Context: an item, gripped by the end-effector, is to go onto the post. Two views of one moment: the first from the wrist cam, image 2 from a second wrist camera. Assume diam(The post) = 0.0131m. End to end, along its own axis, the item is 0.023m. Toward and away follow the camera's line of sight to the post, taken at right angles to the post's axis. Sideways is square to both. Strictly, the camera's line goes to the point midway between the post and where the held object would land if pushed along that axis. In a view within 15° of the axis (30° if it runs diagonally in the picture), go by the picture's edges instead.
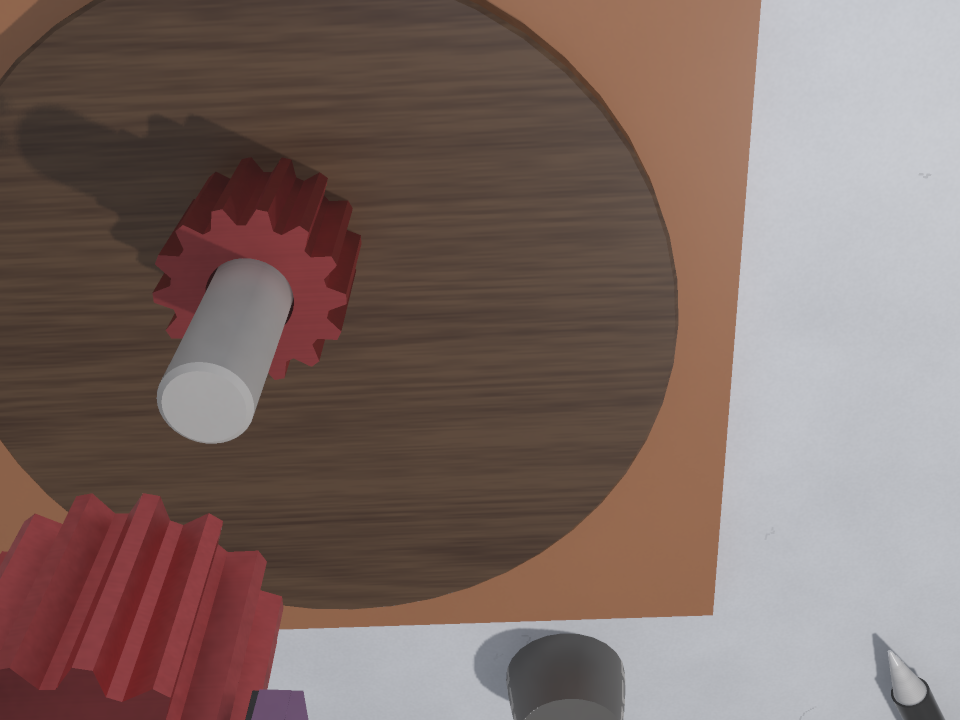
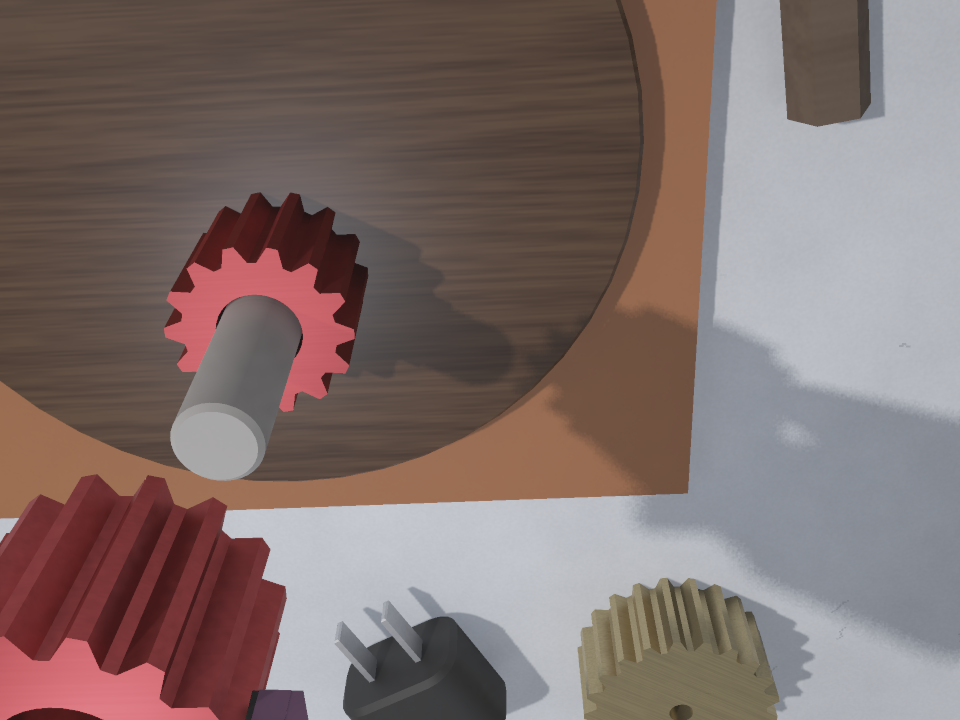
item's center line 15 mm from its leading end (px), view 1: (101, 712)
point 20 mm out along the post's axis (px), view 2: (180, 541)
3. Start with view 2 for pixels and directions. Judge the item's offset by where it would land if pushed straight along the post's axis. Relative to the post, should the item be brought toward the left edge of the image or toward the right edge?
It should be brought toward the right edge.
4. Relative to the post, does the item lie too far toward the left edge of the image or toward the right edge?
It lies too far toward the left edge.
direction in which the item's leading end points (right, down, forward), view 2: [0.02, -0.49, 0.87]
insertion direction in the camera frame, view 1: [0.01, -0.51, 0.86]
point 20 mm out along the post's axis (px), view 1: (165, 499)
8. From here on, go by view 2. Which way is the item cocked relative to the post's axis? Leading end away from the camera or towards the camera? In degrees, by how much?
away, 1°
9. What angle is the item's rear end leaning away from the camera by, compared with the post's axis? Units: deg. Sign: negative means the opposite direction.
-1
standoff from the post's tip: 33 mm
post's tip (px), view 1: (204, 407)
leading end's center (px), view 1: (141, 602)
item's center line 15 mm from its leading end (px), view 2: (98, 694)
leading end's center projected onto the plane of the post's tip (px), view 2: (211, 421)
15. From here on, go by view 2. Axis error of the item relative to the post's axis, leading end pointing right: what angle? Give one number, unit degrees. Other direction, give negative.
1
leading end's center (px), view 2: (144, 589)
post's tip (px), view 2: (216, 446)
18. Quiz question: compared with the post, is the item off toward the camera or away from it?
Toward it
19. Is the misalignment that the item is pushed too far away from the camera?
No
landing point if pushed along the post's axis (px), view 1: (209, 432)
